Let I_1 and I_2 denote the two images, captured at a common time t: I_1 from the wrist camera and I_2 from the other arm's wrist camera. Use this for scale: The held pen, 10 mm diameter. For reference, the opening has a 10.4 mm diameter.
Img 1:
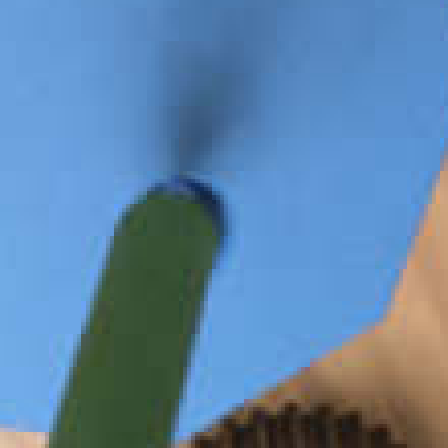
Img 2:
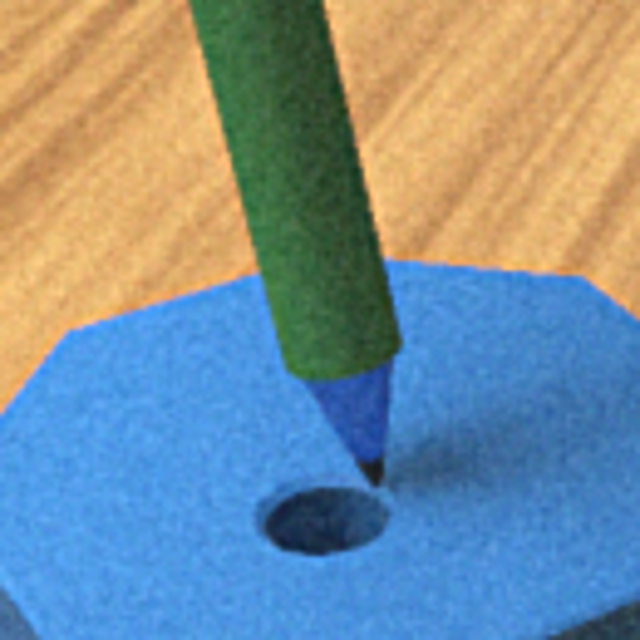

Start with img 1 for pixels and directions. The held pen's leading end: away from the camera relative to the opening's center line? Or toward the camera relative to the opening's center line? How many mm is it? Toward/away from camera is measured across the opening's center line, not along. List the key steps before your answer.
Img 1: leading end at (181, 181), opening at (178, 233)
Img 2: leading end at (376, 484), opening at (325, 513)
Let g be the gap along the axis, d the offset away from img 1's camera, and s the offset to the right in img 1
s ≈ 0.8 mm
In img 1 it looks -4.7 mm out along the axis: 0.44 g + 0.9 d - 0.01 s = -4.7
In img 2 it looks 1.9 mm out along the axis: 0.82 g - 0.38 d - 0.42 s = 1.9
Solving: g = 0.3 mm, d = -5.3 mm
Answer: 5.3 mm toward
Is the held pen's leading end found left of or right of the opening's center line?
right
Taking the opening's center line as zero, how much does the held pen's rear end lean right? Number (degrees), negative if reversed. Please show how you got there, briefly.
Leading end at (181, 181)
30 mm back along its center line: (137, 344)
If it were straight, that would be at (198, 335)
The difference has a component of 61.7 px left
At about 11.7 px/mm, that's 61.7 / 11.7 = 5.3 mm
Its rear end leans asin(5.3 / 30) = 10° that way, so its leading end points right
Answer: -10
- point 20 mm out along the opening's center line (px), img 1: (188, 332)
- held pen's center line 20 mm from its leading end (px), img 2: (323, 269)
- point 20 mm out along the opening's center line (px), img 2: (300, 305)
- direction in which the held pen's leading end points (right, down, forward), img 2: [0.14, 0.85, 0.50]
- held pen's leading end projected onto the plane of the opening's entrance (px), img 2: (376, 486)
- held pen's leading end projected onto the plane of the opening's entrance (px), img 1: (181, 180)
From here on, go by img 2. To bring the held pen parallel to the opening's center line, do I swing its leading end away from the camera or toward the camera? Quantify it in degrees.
7° away
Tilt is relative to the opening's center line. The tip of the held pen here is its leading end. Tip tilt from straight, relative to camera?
7° toward the camera.
